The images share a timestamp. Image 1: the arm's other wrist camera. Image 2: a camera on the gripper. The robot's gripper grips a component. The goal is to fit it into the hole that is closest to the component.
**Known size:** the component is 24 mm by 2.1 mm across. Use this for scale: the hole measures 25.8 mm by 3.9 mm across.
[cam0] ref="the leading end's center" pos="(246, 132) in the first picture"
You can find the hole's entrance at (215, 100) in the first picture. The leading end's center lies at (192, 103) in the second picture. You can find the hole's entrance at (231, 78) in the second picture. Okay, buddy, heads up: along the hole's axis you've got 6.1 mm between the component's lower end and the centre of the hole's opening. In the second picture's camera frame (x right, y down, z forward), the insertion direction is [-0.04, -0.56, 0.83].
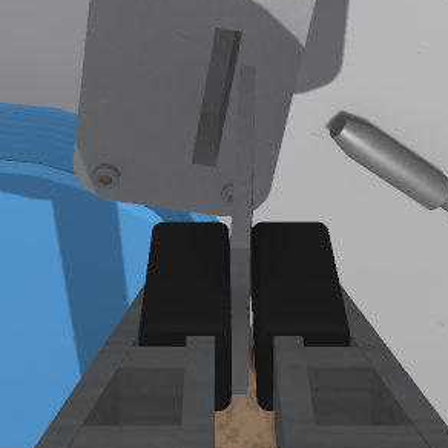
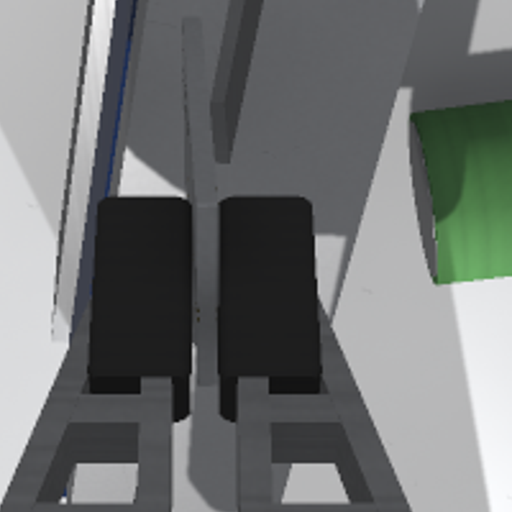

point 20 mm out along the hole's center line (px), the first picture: (208, 198)
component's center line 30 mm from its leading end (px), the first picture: (239, 309)
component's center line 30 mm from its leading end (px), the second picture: (206, 286)
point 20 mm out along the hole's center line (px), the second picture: (241, 186)
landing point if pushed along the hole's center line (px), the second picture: (190, 73)
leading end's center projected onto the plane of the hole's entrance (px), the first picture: (247, 105)
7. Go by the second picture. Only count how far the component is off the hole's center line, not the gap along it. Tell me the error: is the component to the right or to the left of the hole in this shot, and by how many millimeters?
To the left, 4.7 millimeters
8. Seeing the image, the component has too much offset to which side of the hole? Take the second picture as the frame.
The left
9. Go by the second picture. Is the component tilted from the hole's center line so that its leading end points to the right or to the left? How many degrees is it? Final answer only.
left, 1 deg
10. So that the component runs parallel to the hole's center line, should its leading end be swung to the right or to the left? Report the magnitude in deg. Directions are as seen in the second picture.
right, 1 deg
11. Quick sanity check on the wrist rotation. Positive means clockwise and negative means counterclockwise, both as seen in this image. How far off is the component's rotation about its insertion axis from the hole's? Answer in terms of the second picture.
-9°
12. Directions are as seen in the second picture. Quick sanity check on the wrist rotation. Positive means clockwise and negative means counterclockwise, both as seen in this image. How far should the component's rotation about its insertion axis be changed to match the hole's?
9°
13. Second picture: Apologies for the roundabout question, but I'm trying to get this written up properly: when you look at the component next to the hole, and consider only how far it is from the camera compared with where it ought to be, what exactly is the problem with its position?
It's too close to the camera
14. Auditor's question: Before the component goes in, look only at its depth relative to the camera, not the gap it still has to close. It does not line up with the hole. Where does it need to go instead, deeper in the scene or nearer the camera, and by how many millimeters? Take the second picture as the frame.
Deeper in the scene, 1.2 mm
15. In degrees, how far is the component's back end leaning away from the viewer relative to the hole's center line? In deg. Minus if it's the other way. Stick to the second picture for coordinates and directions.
0
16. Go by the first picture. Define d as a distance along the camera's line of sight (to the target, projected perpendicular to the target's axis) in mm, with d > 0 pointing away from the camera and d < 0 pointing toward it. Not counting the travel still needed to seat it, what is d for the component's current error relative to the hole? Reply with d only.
0.7
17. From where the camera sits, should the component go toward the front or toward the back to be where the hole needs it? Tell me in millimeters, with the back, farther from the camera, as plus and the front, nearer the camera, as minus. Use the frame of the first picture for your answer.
-0.7 mm
